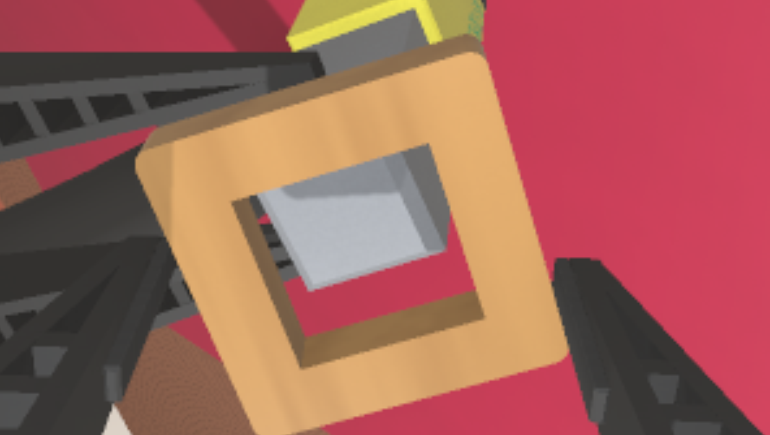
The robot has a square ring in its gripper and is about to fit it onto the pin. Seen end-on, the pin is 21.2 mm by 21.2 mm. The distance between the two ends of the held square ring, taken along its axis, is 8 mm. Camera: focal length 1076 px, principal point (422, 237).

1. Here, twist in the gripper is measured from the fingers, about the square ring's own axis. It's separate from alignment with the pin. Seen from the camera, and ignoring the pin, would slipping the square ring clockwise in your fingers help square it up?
Yes

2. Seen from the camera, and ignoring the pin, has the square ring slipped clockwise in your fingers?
No

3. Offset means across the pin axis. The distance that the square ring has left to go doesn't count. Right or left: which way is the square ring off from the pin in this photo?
It's off to the right.

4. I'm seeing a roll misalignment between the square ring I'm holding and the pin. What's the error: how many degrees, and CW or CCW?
4.8° CW

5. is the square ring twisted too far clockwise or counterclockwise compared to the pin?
clockwise

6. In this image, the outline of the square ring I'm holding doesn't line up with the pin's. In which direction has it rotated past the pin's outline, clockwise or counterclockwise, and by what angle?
Clockwise, 4.8°.

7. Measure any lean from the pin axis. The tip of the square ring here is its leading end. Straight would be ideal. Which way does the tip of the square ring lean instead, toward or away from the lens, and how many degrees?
Away from the lens, 7.7°

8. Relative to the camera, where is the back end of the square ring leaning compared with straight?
Toward the camera

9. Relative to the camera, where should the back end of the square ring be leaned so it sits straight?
Away from the camera

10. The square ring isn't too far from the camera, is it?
No, it isn't.

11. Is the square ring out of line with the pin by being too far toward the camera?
Yes

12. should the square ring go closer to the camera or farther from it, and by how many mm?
farther from the camera, 6 mm

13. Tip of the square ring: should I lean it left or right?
Right.

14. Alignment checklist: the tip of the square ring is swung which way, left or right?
left
